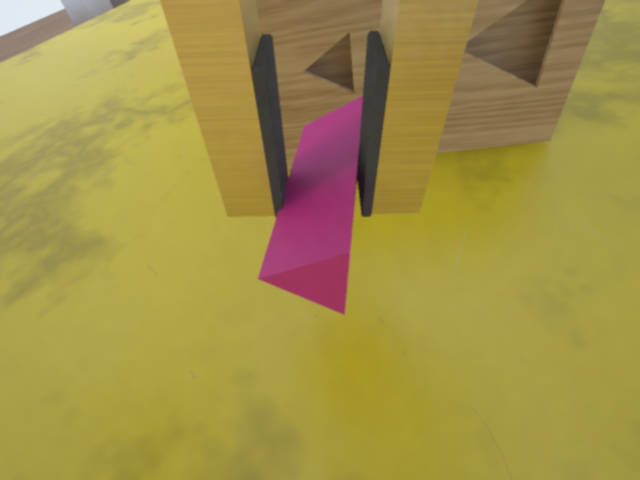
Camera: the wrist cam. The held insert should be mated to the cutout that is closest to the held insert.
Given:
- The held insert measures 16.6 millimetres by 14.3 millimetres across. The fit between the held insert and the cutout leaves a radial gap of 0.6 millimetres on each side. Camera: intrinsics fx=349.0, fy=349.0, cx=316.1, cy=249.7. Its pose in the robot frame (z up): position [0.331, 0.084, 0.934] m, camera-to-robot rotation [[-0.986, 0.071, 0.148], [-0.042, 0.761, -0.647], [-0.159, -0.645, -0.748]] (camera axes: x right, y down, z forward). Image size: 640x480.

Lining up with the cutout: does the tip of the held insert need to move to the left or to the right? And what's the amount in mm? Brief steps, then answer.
Tip at x=342, y=127, cutout at x=335, y=67
Gap along the axis ≈ 36.9 mm
Pushed straight in, it lands at x=341, y=65
Its miss has a component of 6.2 px to the right
Scale that way ≈ 3.15 px/mm
Offset = 6.2 / 3.15 = 2.0 mm
So: 2.0 mm left

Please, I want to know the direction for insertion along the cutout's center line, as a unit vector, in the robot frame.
[0.00, -1.00, 0.00]

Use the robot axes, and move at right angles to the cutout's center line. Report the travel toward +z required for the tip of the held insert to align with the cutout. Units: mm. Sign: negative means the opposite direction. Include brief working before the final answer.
Move to the right ≈ -2.0 mm, along [-0.99, 0.00, -0.12]
Move further from the camera ≈ 0.5 mm, along [0.12, 0.00, -0.99]
z: -2.0 × -0.12 + 0.5 × -0.99 = -0.3 mm
So: -0.3

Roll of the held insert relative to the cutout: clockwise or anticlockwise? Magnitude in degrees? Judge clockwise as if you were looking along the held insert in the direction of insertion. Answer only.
8° clockwise

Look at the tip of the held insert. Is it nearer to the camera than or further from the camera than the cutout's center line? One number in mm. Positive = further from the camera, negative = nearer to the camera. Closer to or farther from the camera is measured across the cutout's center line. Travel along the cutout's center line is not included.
-0.5

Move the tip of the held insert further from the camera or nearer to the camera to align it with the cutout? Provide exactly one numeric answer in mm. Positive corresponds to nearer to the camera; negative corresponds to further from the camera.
-0.5

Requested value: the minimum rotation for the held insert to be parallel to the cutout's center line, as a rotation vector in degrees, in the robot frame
[-2, 0, 5]

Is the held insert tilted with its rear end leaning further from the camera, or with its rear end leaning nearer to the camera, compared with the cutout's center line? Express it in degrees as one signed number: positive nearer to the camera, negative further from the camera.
1

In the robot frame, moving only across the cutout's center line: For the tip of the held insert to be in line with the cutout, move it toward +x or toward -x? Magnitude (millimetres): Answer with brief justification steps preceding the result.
Move to the right ≈ -2.0 mm, along [-0.99, 0.00, -0.12]
Move further from the camera ≈ 0.5 mm, along [0.12, 0.00, -0.99]
x: -2.0 × -0.99 + 0.5 × 0.12 = 2.0 mm
So: 2.0 mm +x

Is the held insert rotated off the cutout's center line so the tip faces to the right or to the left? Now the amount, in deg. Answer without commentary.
5° right

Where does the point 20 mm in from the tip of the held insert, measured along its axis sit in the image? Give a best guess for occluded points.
x=334, y=175

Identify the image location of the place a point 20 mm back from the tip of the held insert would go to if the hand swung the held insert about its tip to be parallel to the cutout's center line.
x=342, y=177
